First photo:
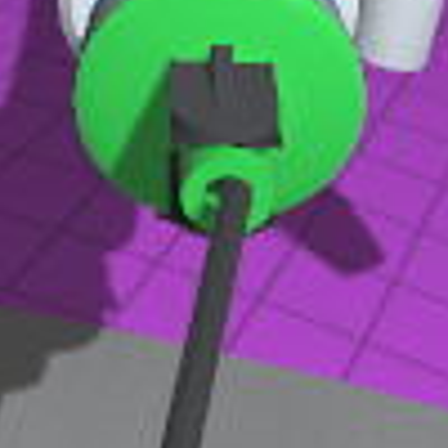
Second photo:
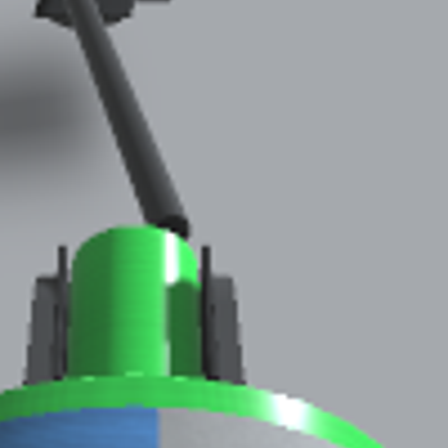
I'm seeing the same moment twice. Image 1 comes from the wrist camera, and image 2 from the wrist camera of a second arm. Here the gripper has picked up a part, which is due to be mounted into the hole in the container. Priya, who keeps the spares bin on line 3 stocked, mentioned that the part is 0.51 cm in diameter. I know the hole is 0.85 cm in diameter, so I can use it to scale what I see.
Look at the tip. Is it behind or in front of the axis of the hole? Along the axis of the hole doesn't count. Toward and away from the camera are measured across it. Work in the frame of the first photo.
in front
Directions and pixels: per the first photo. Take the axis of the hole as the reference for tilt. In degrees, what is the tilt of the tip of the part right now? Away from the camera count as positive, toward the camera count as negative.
-10°
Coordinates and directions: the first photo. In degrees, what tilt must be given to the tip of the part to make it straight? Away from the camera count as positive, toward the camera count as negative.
+10°
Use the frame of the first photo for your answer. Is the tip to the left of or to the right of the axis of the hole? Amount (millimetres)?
1.6 mm right
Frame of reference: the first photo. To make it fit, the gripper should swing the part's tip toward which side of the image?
Left
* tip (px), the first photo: [237, 190]
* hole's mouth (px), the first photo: [228, 197]
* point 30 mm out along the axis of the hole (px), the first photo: [235, 301]
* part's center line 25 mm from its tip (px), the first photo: [213, 300]
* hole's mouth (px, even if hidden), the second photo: [134, 270]
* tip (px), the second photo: [170, 232]
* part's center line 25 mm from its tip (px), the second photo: [131, 132]
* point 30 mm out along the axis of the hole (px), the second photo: [134, 111]
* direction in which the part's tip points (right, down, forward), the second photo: [0.19, 0.65, -0.73]
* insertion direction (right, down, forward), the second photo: [0.00, 0.79, -0.62]
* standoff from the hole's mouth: 5.2 mm
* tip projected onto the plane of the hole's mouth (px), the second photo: [171, 263]
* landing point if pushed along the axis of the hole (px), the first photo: [236, 175]
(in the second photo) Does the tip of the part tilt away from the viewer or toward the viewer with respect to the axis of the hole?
toward
